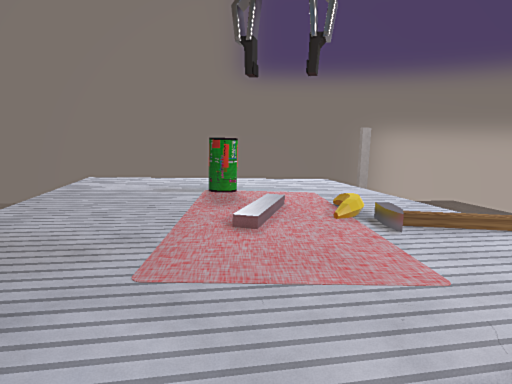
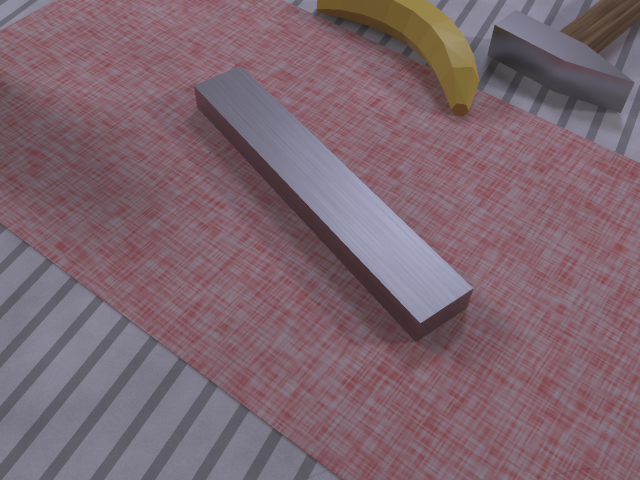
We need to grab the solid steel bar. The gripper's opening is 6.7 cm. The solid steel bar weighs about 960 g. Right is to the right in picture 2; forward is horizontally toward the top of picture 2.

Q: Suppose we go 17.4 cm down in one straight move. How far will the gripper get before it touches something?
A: All the way
